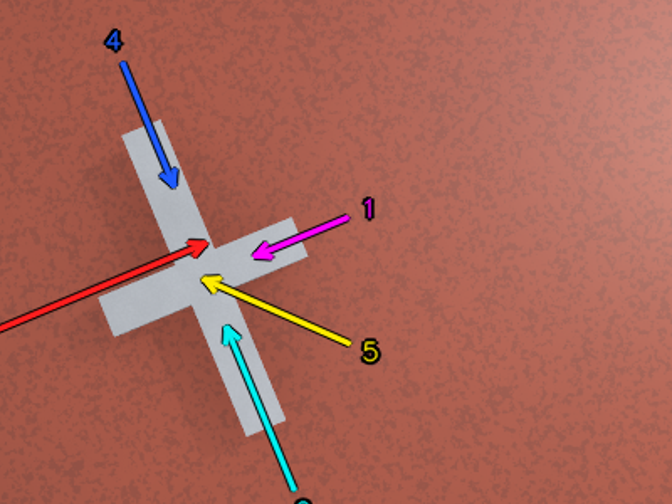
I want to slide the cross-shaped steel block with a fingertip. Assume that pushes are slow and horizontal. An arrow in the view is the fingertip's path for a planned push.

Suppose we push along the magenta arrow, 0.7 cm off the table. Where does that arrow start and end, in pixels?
From (346, 217) to (255, 255)

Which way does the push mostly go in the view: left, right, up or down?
left

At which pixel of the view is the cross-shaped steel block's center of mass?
(203, 278)

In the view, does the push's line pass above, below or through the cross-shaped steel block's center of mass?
Through it

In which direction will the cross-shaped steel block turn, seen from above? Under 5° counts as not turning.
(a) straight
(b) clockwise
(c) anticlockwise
a
